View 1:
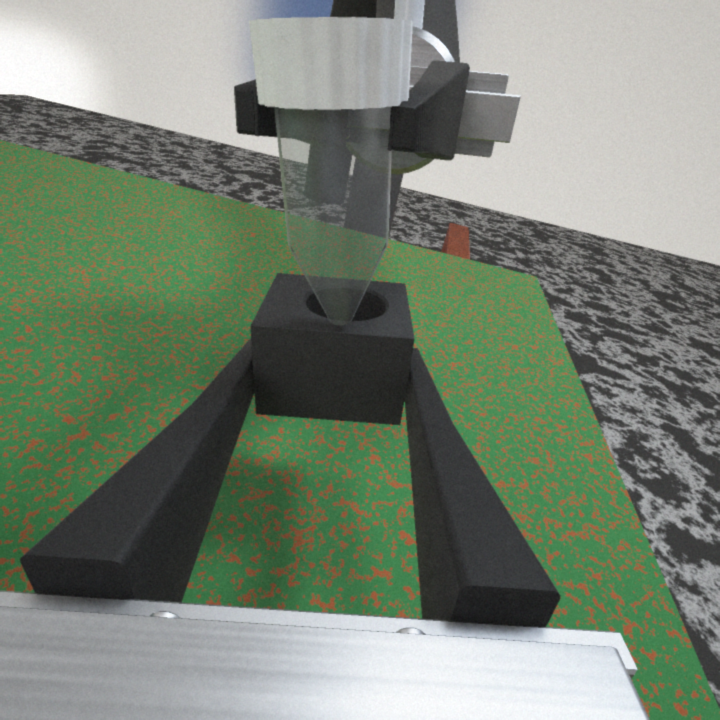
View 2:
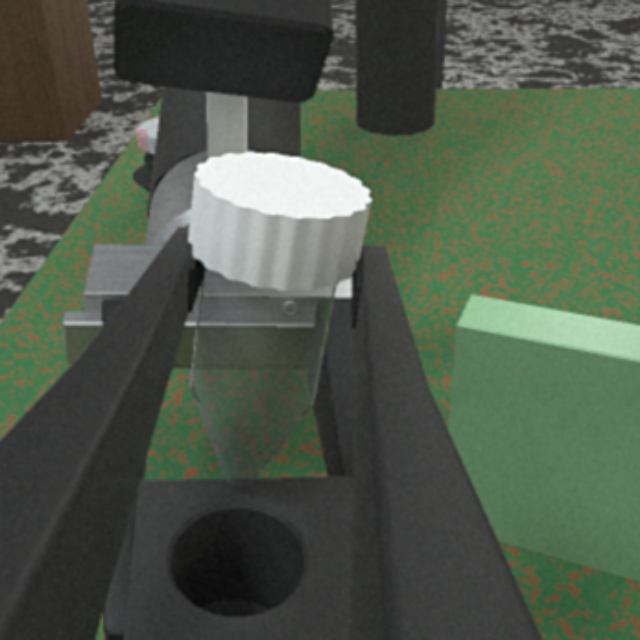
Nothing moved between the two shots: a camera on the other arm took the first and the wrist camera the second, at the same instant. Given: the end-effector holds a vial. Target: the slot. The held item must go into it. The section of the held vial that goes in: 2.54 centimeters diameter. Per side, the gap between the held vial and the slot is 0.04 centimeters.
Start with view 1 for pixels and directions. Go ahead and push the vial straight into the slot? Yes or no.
No. Swing the vial's back end 5° right and 3° away from the camera, pivoting on its tip. Shift the vial 1.4 mm right and 18.7 mm away from the camera. Then push it straight in.
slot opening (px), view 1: (346, 301)
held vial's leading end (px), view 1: (340, 319)
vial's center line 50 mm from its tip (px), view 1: (334, 120)
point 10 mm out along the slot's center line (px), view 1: (348, 272)
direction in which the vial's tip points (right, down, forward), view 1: [0.00, 0.81, 0.58]
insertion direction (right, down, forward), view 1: [-0.08, 0.84, 0.53]
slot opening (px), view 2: (238, 556)
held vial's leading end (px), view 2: (239, 475)
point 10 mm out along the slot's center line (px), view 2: (240, 519)
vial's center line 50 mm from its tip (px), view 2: (271, 267)
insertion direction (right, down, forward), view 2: [-0.09, 0.87, 0.49]
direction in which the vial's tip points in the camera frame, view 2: [-0.16, 0.89, 0.43]
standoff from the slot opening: 2.9 mm
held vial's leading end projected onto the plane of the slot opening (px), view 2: (239, 485)
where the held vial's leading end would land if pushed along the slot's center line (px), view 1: (340, 328)
